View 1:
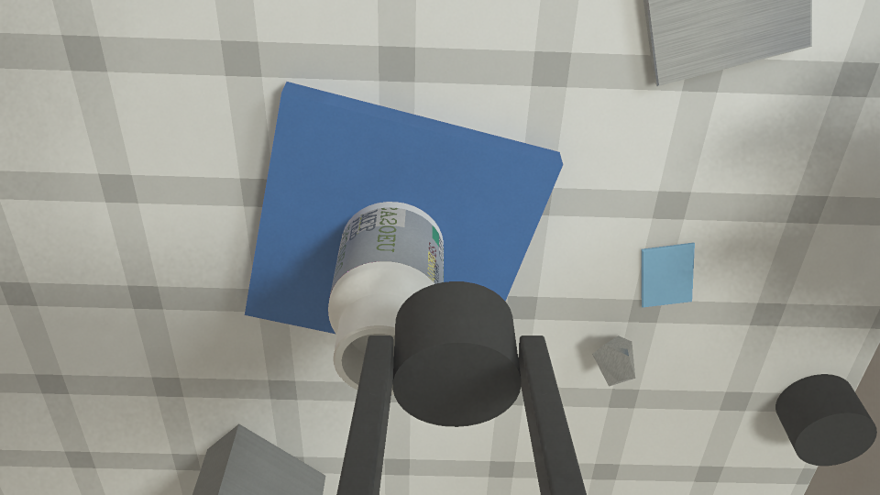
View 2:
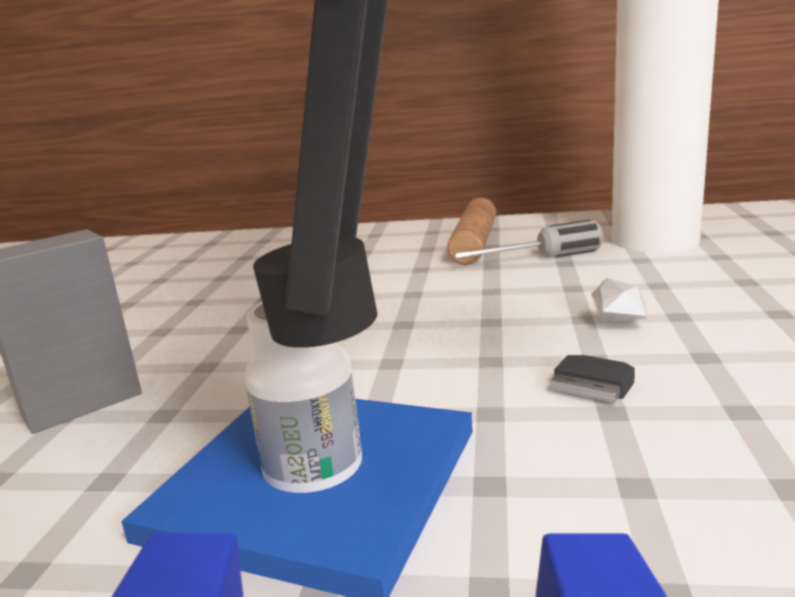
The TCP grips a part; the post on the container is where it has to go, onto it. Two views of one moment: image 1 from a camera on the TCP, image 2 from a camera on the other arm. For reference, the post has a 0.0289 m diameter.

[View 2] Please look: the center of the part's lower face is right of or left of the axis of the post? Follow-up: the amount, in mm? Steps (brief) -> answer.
Leading end at (324, 323), post at (288, 307)
Gap along the axis ≈ 2.5 mm
Pushed straight on, it lands at (325, 330)
Its miss has a component of 33.1 px right
Scale that way ≈ 3.07 px/mm
Offset = 33.1 / 3.07 = 10.8 mm
So: 10.8 mm right

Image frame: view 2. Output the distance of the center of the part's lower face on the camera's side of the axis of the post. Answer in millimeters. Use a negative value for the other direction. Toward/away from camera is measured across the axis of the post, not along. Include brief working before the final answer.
View 2: leading end at (324, 323), post at (288, 307)
View 1: leading end at (454, 324), post at (381, 363)
Let g be the gap along the axis, d the offset away from view 2's camera, and s the offset to the right in view 2
s ≈ 10.8 mm
In view 2 it looks -6.6 mm out along the axis: 0.94 g + 0.34 d - 0.01 s = -6.6
In view 1 it looks 19.7 mm across the axis (right is positive): -0.92 d - 0.39 s = 19.7
Solving: g = 2.5 mm, d = -26.0 mm
So: 26.0

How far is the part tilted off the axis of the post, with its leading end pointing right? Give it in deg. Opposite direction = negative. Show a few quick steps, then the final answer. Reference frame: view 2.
Leading end at (324, 323)
10 mm back along its center line: (317, 294)
If it were straight, that would be at (320, 293)
The difference has a component of 2.7 px left
At about 3.29 px/mm, that's 2.7 / 3.29 = 0.8 mm
Its back end leans asin(0.8 / 10) = 5° that way, so its leading end points right
So: 5

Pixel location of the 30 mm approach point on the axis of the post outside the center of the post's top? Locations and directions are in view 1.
(373, 441)

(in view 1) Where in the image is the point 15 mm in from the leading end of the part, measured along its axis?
(456, 364)

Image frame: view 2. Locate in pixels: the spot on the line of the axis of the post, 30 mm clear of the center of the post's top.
(275, 223)

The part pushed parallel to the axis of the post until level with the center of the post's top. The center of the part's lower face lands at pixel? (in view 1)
(454, 318)

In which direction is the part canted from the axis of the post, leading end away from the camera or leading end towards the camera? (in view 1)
towards

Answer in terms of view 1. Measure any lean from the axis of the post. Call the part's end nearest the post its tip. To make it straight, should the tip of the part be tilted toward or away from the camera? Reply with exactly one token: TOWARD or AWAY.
AWAY
